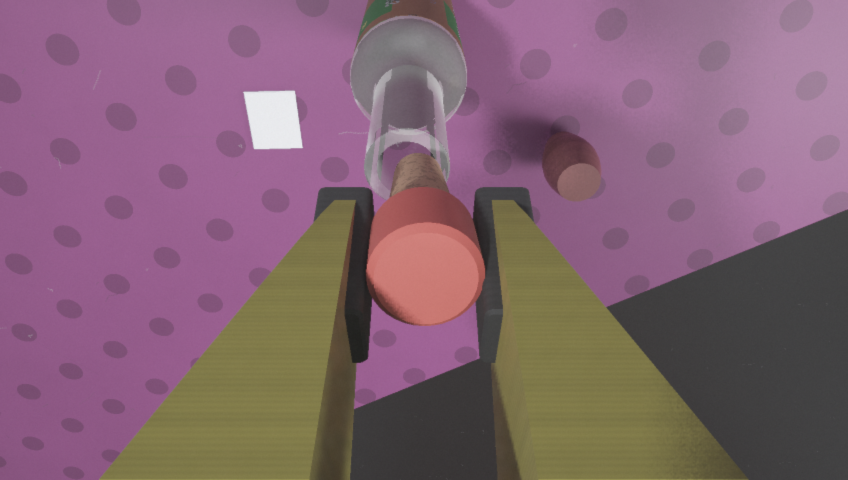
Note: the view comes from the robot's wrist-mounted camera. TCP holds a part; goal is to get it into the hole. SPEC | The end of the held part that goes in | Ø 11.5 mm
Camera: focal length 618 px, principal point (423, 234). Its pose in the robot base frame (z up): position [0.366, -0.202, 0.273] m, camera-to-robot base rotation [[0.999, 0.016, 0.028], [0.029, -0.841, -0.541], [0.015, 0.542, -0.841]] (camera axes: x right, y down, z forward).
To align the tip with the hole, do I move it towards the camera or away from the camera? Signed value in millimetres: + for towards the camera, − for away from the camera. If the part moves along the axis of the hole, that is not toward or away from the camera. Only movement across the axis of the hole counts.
-1.3
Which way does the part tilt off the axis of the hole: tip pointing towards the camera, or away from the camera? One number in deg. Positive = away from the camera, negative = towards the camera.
7
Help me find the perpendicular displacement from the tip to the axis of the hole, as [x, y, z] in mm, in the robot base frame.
[-2.1, -1.3, 0.0]
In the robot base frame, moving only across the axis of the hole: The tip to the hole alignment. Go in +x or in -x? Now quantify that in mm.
-x, 2.1 mm
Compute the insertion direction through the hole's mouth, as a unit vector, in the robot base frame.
[0.00, 0.00, -1.00]
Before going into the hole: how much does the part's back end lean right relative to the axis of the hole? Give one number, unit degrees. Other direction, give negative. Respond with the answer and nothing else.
1
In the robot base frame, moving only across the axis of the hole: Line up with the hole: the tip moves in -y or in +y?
-y
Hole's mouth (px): (407, 169)
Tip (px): (418, 175)
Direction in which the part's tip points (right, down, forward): [-0.04, -0.44, 0.90]
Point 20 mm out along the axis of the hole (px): (406, 221)
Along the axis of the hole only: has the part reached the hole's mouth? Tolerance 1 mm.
No
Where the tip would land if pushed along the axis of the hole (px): (417, 163)
